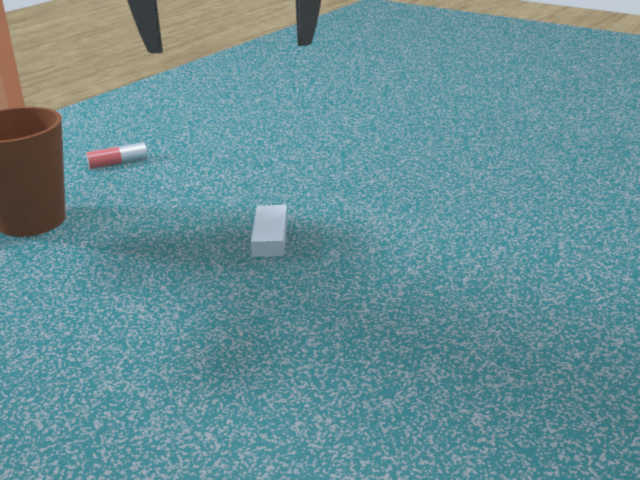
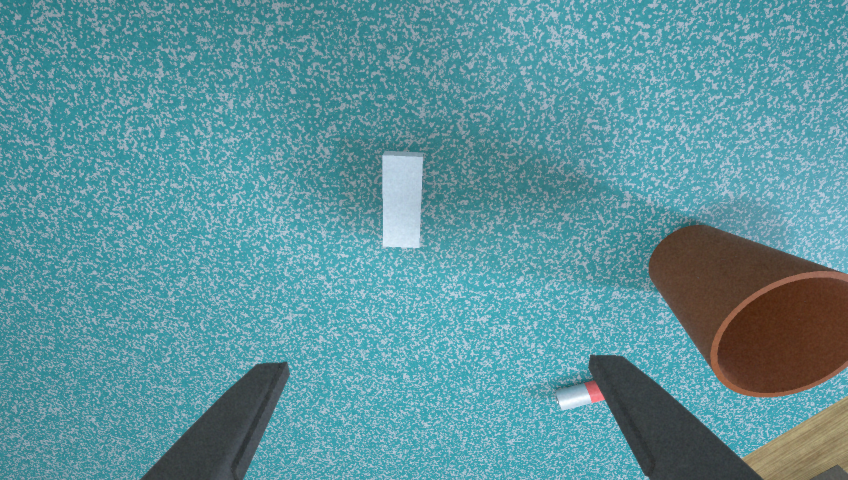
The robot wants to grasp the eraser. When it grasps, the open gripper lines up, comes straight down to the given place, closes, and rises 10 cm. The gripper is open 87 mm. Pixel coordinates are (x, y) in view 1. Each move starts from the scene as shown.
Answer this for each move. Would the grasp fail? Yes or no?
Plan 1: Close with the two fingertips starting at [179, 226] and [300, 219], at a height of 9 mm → No
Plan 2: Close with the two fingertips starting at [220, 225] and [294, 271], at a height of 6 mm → Yes
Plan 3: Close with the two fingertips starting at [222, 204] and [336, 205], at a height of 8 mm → Yes
